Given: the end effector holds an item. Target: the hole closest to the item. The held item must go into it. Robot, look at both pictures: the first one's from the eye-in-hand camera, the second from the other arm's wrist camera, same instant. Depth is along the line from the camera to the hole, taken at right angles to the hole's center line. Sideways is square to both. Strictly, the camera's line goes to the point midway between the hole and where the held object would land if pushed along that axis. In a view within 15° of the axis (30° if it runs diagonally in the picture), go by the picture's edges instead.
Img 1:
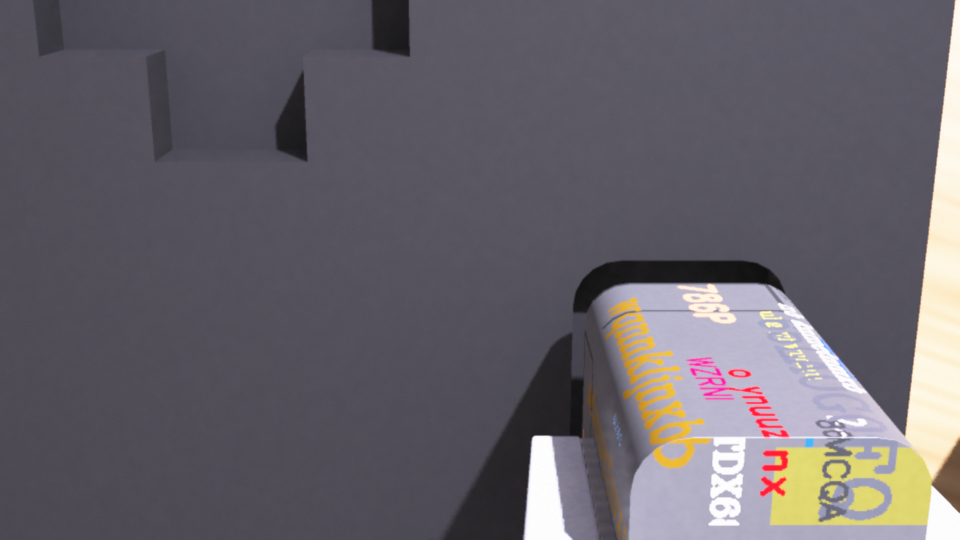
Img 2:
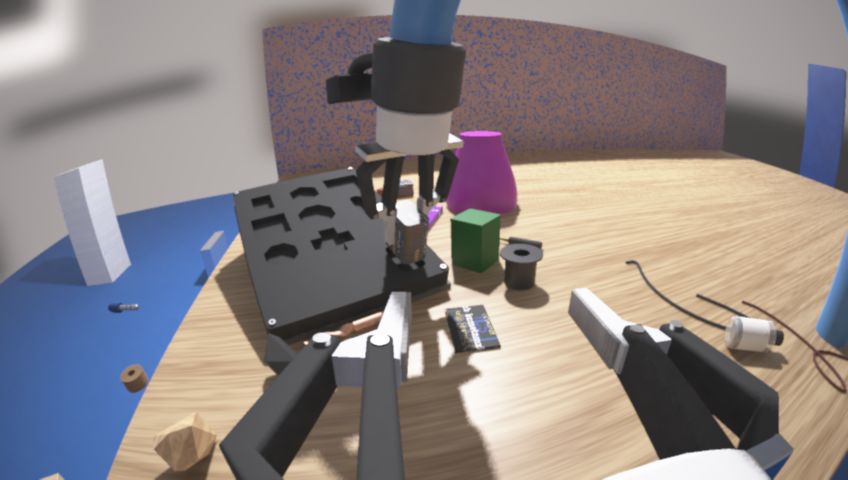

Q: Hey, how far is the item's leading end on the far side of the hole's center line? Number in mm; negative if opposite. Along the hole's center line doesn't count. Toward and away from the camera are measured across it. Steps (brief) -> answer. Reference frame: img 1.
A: Img 1: leading end at (683,439), hole at (673,416)
Img 2: leading end at (405,250), hole at (404,256)
Let g be the gap along the axis, d the offset away from img 1's camera, and s the offset to the right in img 1
s ≈ 0.1 mm
In img 1 it looks 3.0 mm out along the axis: 0.43 g + 0.9 d = 3.0
In img 2 it looks 5.8 mm out along the axis: 0.78 g - 0.36 d + 0.5 s = 5.8
Solving: g = 7.3 mm, d = -0.2 mm
Final answer: -0.2
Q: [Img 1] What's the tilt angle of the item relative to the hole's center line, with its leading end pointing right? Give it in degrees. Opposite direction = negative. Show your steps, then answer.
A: Leading end at (683,439)
20 mm back along its center line: (717,522)
If it were straight, that would be at (717,522)
The difference has a component of 0.0 px right
At about 9.8 px/mm, that's 0.0 / 9.8 = 0.0 mm
Its tail end leans asin(0.0 / 20) = 0° that way
Final answer: 0
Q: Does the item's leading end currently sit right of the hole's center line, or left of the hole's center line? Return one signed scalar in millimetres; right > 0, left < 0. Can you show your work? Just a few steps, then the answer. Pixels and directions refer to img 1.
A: Leading end at (683,439), hole at (673,416)
Gap along the axis ≈ 7.3 mm
Pushed straight in, it lands at (674,414)
Its miss has a component of 0.8 px right
Scale that way ≈ 8.01 px/mm
Offset = 0.8 / 8.01 = 0.1 mm
Final answer: 0.1
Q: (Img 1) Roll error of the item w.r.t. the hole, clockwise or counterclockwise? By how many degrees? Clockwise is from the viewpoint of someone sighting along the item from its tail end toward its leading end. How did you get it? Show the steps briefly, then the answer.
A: Across its leading end, its midline runs from (581,439) to (785,439)
Matched to the hole, that would run from (581,439) to (785,439)
So it's rolled about 0°
Final answer: 0°
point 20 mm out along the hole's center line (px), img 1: (703,490)
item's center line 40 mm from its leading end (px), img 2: (407,213)
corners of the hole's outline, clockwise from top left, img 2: (383,248), (406,241), (427,264), (403,272)
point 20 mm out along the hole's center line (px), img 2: (406,239)
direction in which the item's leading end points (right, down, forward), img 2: [-0.08, 0.81, 0.58]
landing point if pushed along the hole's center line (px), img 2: (404,256)
